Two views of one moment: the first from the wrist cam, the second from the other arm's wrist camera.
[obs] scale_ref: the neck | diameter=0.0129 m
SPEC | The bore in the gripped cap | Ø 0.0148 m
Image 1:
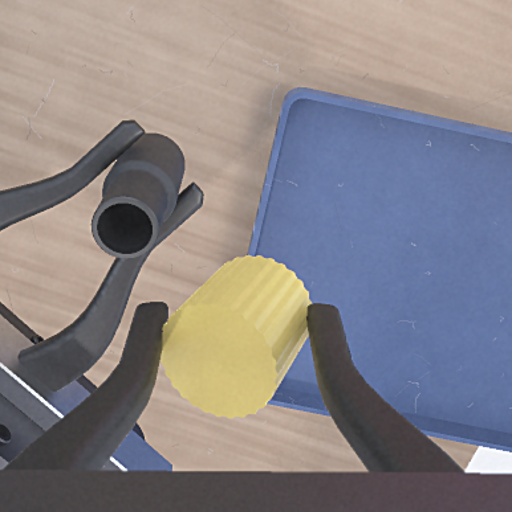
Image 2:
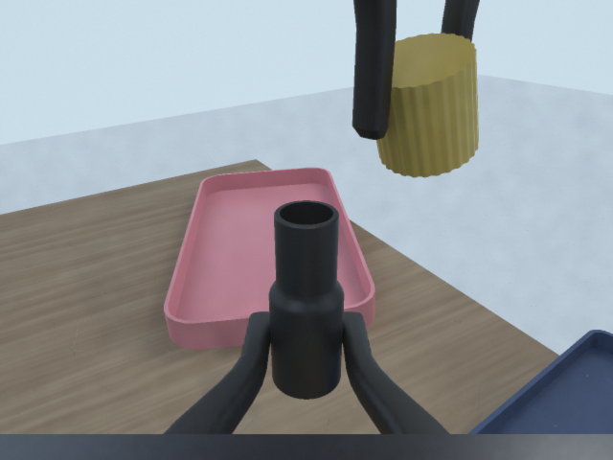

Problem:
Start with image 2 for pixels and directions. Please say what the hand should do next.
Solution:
Swing the gripped cap's back end 12.8° to the right and 18.0° away from the viewer, pivoting on its leading end. Shift the gripped cap 23.4 mm to the left and 15.1 mm toward the viewer. Then push it straight on.
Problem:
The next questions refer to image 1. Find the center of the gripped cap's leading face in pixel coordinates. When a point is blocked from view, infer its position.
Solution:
(260, 306)
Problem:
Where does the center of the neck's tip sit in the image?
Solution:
(124, 228)
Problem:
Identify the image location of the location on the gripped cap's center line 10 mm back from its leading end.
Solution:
(239, 332)
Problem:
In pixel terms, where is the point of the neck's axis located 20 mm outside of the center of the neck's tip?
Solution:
(104, 276)
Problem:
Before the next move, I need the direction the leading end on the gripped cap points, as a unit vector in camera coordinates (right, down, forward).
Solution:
[0.36, -0.29, 0.88]
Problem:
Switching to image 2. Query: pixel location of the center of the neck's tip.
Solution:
(306, 212)
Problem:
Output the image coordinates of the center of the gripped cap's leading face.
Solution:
(427, 146)
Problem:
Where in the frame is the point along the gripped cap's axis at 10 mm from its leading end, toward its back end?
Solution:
(422, 104)
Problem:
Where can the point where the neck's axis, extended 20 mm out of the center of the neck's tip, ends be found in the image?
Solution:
(306, 110)
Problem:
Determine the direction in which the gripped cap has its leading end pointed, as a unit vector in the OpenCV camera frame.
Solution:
[0.26, 0.70, 0.66]
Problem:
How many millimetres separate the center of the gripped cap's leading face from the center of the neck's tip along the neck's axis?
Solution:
9.7 mm
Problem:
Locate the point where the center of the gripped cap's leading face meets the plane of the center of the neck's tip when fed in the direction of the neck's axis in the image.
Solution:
(422, 190)
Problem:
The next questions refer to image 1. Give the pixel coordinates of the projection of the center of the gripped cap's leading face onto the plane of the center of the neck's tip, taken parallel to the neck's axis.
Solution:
(258, 281)
